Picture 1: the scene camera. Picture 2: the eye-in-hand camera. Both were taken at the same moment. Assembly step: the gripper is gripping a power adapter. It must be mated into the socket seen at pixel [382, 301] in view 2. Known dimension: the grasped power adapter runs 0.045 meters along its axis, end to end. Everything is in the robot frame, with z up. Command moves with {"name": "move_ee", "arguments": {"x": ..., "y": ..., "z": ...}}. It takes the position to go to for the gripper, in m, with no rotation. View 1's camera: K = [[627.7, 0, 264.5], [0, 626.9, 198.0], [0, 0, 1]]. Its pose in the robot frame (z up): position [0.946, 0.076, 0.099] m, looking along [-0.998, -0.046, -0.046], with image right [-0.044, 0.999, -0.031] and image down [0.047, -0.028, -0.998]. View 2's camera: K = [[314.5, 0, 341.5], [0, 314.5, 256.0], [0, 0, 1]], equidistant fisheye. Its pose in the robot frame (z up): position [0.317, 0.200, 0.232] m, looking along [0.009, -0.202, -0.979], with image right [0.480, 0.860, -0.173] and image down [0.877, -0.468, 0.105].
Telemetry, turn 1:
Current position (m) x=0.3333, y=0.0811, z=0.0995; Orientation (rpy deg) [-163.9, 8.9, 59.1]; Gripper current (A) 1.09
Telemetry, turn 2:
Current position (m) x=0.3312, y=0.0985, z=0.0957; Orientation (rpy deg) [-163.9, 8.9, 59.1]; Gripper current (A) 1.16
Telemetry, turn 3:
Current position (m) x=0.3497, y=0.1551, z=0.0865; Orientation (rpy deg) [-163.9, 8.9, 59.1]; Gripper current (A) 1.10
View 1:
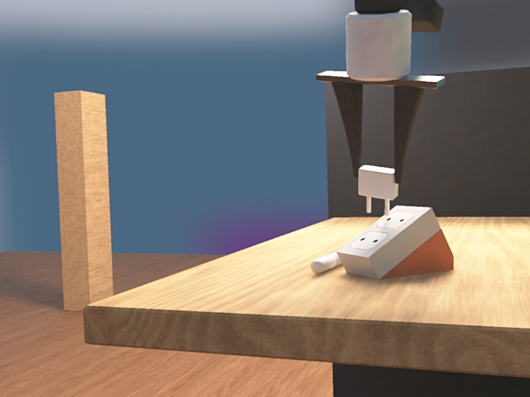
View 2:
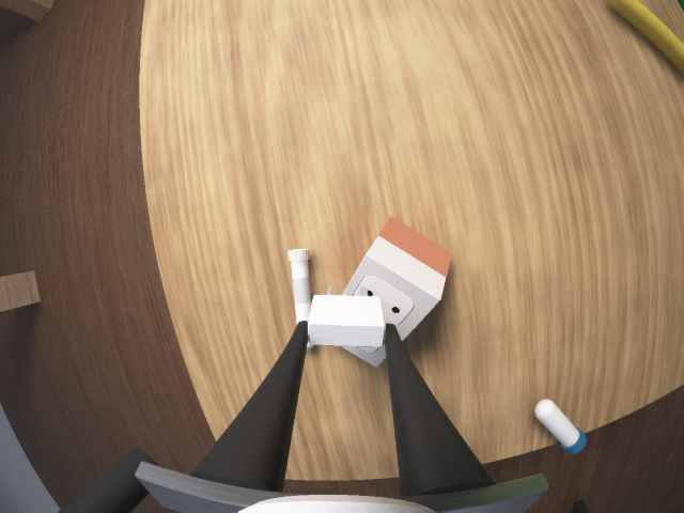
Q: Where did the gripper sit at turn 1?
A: x=0.3333, y=0.0811, z=0.0995

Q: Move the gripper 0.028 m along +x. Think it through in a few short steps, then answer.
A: Now at x=0.3497, y=0.1551, z=0.0865
Move by x=0.0280, y=0.0000, z=0.0000
x: 0.3497 + 0.0280 = 0.3777
y: 0.1551 + 0.0000 = 0.1551
z: 0.0865 + 0.0000 = 0.0865
=> {"name": "move_ee", "arguments": {"x": 0.3777, "y": 0.1551, "z": 0.0865}}
